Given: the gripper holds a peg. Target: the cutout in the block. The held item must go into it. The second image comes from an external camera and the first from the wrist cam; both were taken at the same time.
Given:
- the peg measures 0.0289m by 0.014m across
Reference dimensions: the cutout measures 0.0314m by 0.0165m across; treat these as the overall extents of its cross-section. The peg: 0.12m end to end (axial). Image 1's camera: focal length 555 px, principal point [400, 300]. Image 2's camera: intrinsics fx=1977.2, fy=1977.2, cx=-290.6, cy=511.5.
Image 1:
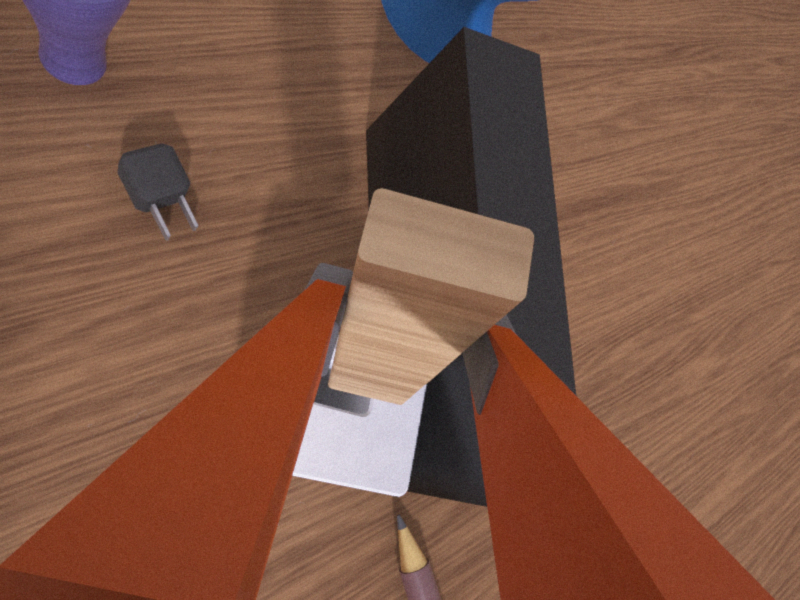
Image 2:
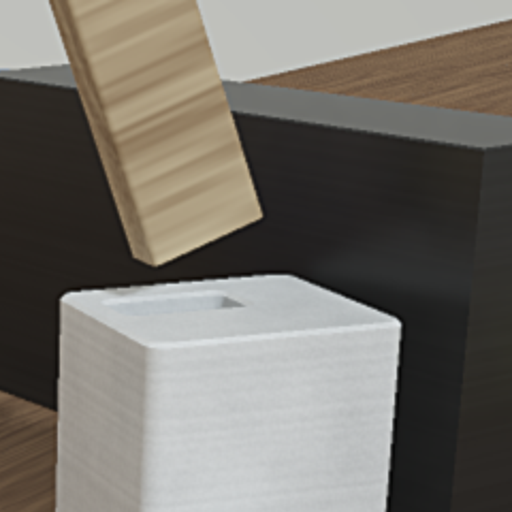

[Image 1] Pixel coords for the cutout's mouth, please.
[337, 385]
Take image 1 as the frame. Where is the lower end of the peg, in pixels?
[369, 378]
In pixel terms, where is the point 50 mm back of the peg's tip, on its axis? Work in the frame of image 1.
[389, 345]
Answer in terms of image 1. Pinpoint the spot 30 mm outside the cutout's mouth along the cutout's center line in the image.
[371, 379]
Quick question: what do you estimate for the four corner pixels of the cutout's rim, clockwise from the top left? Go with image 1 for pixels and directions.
[304, 353], [376, 375], [368, 416], [293, 396]
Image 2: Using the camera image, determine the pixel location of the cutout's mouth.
[176, 302]
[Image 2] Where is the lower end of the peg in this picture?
[197, 236]
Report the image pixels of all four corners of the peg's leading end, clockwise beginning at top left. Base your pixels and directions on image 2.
[131, 256], [238, 206], [264, 216], [154, 266]
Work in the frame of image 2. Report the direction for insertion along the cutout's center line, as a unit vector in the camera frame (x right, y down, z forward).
[0.03, 0.94, 0.33]
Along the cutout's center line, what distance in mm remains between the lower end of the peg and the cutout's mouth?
14.9 mm
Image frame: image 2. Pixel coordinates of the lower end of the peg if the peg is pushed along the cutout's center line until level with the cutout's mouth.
[194, 297]
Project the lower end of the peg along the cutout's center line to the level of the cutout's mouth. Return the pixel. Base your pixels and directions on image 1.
[353, 381]
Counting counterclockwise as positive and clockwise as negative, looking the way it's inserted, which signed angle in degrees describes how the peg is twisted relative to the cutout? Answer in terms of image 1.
-2°
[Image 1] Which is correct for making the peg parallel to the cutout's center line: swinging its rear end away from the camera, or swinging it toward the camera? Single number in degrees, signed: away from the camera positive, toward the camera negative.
18
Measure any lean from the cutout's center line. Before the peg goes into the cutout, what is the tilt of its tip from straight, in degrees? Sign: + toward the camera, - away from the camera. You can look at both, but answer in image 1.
-18°
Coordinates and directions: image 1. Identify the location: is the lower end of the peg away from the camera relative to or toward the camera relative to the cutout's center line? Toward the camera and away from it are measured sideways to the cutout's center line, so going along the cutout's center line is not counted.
Away
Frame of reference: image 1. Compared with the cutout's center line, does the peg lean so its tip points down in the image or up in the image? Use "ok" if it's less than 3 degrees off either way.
Down
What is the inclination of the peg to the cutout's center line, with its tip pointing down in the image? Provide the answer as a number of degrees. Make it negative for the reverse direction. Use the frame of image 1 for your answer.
9
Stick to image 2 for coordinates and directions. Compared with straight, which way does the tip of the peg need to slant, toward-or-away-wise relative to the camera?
Toward the camera
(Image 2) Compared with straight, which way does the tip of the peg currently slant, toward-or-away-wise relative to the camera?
Away from the camera
